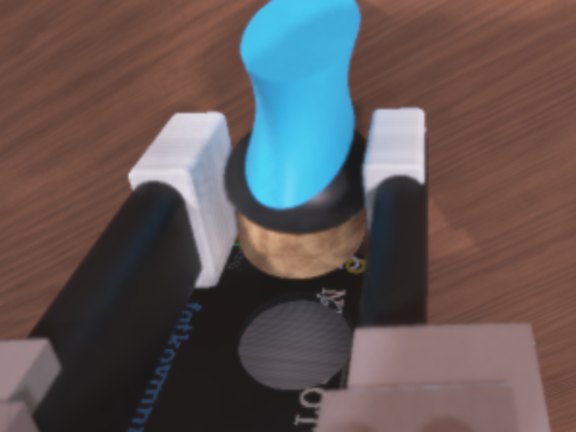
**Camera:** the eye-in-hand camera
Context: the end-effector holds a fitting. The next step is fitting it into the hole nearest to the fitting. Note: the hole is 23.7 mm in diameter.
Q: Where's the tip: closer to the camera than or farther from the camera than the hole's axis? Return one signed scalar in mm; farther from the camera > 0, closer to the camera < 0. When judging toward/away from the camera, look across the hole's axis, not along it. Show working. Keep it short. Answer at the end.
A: Tip at (303, 235), hole at (298, 336)
Gap along the axis ≈ 29.4 mm
Pushed straight in, it lands at (295, 339)
Its miss has a component of 2.8 px closer to the camera
Scale that way ≈ 4.15 px/mm
Offset = 2.8 / 4.15 = 0.7 mm
So: -0.7
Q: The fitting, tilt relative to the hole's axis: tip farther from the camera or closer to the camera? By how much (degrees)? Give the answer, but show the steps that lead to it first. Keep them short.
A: If it were straight, the fitting would be seen about 46° from end-on
It's seen about 48° from end-on
Its tail end leans 48 - 46 = 2° farther from the camera, so its tip points closer to the camera
So: 2 degrees closer
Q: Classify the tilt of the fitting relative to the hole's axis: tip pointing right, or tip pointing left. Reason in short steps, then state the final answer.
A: Tip at (303, 235)
30 mm back along its center line: (304, 94)
If it were straight, that would be at (313, 98)
The difference has a component of 8.9 px left
At about 6.28 px/mm, that's 8.9 / 6.28 = 1.4 mm
Its tail end leans asin(1.4 / 30) = 3° that way, so its tip points right
So: Right
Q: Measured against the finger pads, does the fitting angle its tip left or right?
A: Left
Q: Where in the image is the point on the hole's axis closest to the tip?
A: (306, 232)
